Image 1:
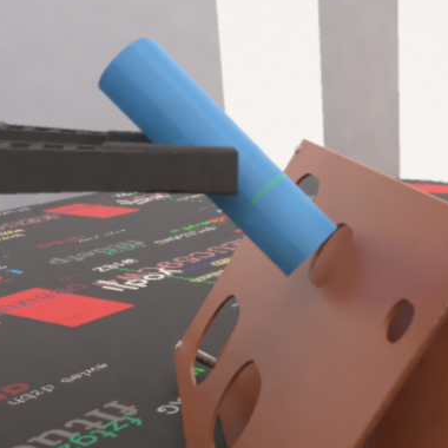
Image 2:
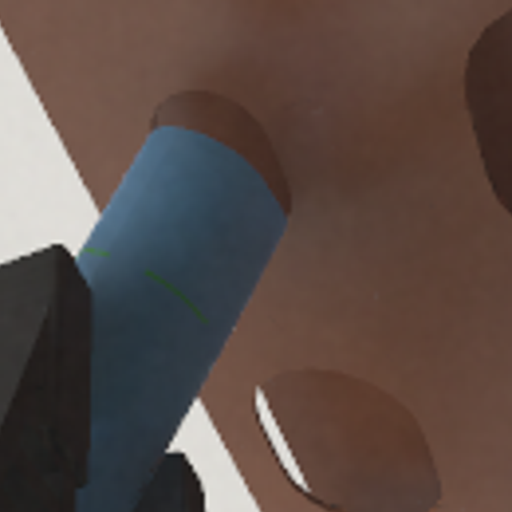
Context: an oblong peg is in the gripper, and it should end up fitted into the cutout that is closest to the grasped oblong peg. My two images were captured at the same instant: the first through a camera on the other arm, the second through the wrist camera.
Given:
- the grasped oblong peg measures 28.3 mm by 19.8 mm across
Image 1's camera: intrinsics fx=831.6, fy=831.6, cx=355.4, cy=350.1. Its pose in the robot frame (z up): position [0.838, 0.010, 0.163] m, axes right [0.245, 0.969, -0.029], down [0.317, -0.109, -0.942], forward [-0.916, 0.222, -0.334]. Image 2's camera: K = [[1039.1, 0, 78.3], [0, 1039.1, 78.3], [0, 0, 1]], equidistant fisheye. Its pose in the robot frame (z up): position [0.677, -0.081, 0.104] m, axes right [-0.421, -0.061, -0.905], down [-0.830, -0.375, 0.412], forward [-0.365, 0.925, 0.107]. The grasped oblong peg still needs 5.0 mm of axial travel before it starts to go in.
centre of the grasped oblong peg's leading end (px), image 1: (312, 251)
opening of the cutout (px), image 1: (329, 254)
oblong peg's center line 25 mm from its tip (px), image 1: (252, 191)
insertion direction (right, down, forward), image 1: [0.81, 0.45, 0.37]
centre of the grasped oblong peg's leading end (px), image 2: (218, 183)
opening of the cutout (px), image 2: (221, 166)
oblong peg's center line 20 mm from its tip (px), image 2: (156, 294)
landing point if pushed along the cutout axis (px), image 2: (230, 163)
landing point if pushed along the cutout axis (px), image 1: (326, 260)

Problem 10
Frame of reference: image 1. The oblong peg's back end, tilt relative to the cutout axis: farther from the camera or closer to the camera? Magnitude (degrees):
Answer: 16 degrees farther

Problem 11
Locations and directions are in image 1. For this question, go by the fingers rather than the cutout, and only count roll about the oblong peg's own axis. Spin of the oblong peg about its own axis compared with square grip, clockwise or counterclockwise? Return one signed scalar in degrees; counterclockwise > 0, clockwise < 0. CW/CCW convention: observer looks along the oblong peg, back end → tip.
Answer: -9

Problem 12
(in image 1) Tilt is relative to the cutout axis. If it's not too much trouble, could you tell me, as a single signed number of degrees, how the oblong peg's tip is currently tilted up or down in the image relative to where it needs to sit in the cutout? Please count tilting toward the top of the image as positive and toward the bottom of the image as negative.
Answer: -14°

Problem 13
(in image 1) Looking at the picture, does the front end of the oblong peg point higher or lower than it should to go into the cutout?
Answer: lower

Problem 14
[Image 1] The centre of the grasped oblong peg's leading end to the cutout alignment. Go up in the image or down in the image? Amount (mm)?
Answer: 2 mm up

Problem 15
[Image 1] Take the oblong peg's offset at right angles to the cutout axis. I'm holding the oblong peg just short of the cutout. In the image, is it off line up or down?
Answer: down

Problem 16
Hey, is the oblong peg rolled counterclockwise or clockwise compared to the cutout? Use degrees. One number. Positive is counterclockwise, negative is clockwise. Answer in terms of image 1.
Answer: -7

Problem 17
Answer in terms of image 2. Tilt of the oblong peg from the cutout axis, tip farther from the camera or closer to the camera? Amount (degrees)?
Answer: 21 degrees closer

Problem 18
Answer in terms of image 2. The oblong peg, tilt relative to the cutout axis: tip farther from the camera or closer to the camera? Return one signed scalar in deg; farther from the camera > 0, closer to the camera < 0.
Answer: -21
